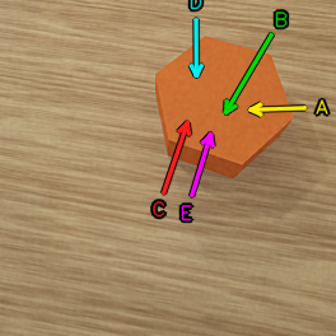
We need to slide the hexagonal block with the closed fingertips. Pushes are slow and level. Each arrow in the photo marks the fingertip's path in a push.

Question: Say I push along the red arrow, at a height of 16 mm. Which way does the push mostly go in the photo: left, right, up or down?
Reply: up

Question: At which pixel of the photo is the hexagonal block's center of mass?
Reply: [219, 105]

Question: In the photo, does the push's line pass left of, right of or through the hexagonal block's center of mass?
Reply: Left of it

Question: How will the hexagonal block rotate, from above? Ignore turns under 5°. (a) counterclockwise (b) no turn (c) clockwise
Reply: c
